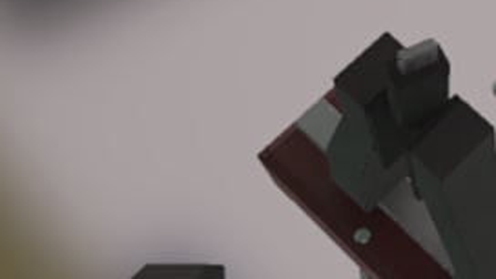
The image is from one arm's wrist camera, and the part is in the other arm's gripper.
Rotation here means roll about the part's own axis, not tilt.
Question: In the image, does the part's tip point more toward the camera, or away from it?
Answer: Toward
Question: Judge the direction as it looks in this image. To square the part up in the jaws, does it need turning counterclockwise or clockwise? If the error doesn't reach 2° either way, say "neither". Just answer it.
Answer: Counterclockwise
